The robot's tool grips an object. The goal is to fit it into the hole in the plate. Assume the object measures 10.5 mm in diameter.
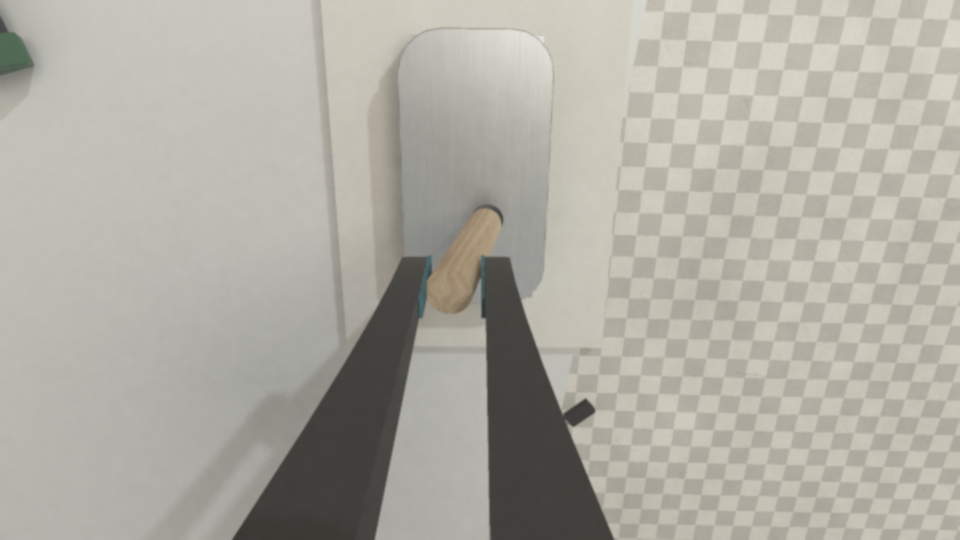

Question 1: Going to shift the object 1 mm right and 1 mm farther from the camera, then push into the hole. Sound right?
Not yet. Tilt the object's tail end 7° right and 4° farther from the camera, pivoting on its tip. Then make that move, and guide it straight in.
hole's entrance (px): [487, 220]
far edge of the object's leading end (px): [485, 240]
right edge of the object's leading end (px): [501, 224]
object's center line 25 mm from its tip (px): [474, 244]
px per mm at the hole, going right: 3.0
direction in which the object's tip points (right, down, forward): [0.13, -0.29, 0.95]
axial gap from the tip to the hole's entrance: 9 mm
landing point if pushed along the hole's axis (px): [484, 216]
